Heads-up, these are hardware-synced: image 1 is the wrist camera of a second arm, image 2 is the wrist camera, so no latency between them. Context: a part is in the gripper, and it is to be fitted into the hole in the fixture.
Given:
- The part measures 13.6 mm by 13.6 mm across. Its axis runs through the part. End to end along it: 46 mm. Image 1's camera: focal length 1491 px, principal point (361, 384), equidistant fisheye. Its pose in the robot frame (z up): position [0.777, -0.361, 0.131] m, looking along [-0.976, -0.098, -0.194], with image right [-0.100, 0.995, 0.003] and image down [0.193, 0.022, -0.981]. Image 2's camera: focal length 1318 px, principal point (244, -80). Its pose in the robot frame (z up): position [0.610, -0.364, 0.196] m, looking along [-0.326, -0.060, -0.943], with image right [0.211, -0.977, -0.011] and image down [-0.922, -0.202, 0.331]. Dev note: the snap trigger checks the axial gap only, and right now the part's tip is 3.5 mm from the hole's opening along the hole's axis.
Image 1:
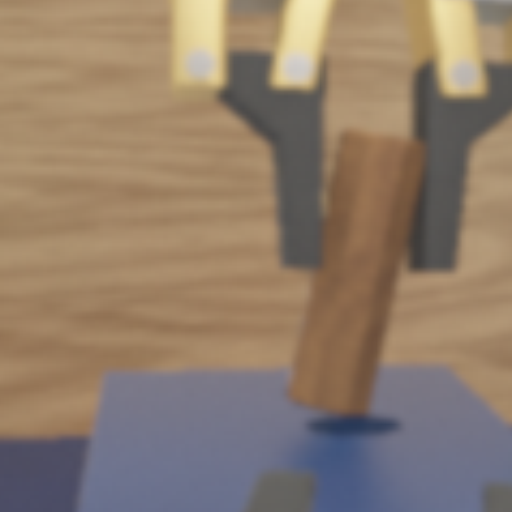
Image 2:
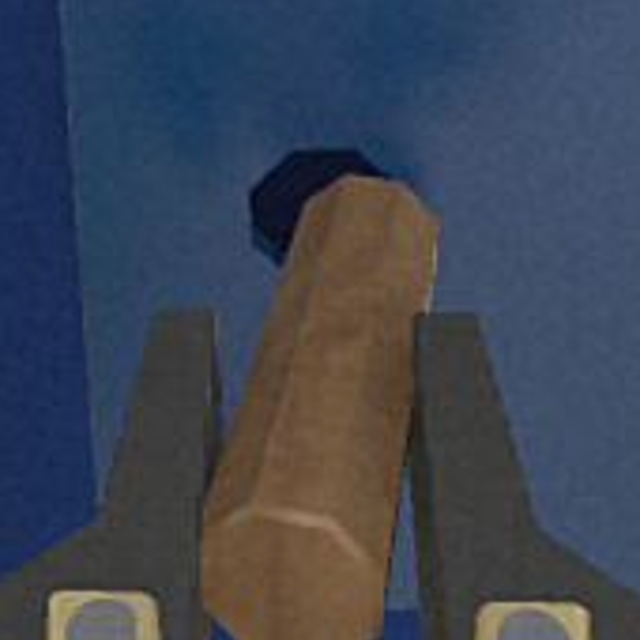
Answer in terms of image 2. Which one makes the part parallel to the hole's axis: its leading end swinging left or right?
Left

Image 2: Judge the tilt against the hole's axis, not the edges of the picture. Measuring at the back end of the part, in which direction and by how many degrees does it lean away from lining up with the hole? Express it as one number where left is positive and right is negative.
+12°
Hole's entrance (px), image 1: (353, 425)
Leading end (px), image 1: (326, 405)
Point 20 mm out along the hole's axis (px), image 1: (354, 306)
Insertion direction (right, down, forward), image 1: [0.00, 0.98, 0.19]
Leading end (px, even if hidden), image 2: (370, 233)
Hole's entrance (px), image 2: (324, 215)
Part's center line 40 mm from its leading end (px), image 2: (300, 531)
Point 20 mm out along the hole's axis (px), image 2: (334, 336)
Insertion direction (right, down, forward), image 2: [0.01, -0.33, 0.94]
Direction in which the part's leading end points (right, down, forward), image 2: [0.22, -0.33, 0.92]
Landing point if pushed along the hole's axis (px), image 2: (367, 215)
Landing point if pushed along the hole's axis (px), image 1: (326, 426)

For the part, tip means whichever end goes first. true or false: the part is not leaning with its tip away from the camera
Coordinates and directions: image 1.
true

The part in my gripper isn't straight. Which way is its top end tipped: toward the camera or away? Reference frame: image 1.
Away from the camera.
